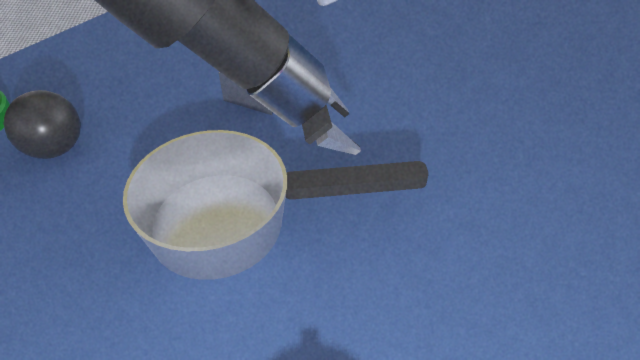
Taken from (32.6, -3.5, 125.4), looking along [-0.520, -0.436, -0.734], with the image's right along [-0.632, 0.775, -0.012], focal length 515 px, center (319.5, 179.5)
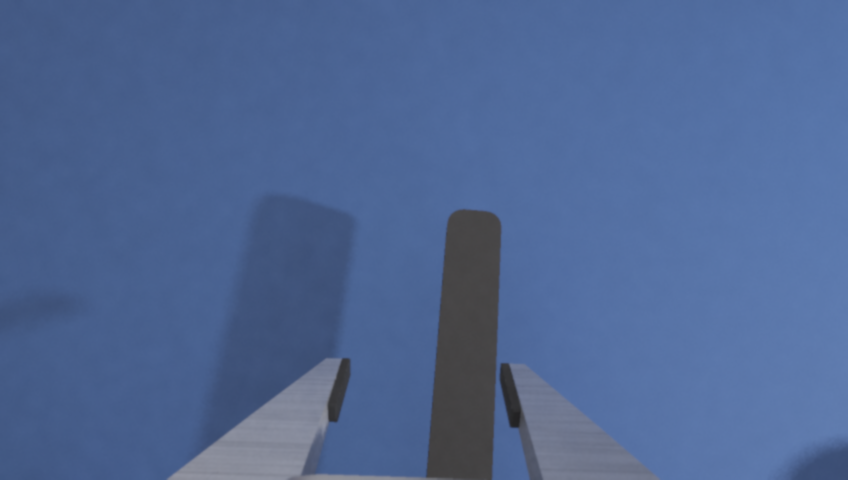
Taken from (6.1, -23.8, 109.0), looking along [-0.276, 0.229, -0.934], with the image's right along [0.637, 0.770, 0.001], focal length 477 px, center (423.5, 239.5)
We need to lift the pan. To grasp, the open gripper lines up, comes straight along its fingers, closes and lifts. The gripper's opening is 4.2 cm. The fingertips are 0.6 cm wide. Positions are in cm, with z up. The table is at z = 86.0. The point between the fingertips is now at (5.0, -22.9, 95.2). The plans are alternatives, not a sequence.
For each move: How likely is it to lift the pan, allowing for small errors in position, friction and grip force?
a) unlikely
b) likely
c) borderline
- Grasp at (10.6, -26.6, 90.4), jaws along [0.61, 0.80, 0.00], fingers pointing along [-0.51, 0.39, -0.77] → a
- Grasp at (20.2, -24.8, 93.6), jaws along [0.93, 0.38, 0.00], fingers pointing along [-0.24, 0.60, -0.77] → a
